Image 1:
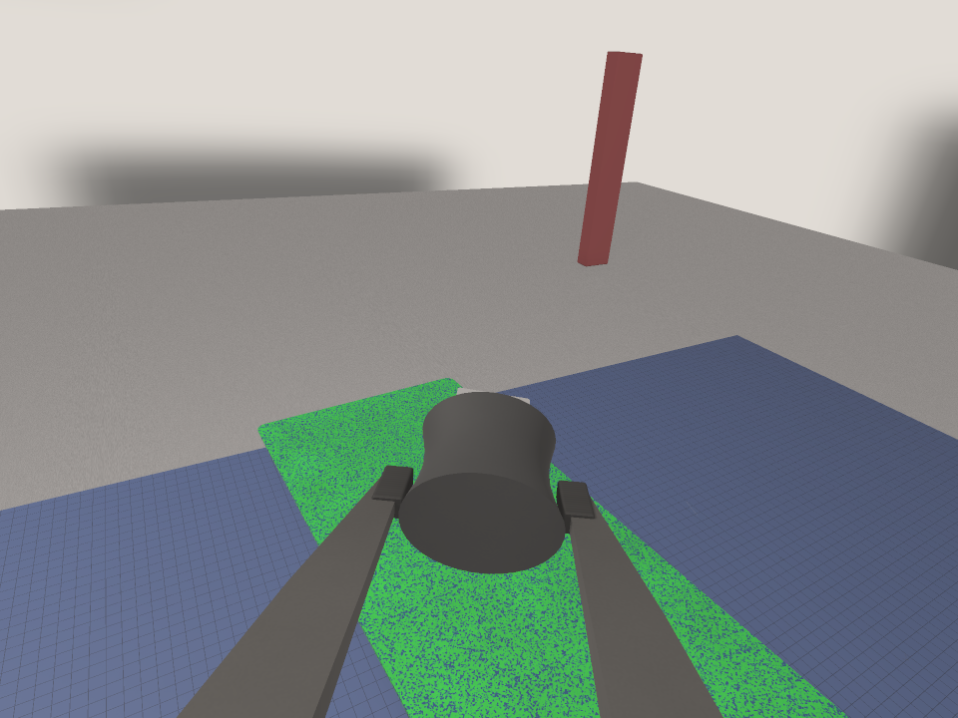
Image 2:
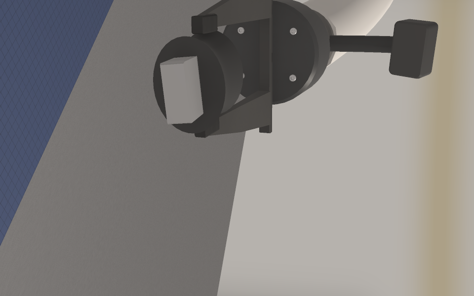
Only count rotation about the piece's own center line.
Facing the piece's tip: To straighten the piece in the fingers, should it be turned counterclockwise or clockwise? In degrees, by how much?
Clockwise, 5°
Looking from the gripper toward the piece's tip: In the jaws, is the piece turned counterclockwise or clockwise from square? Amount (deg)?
Clockwise, 5°
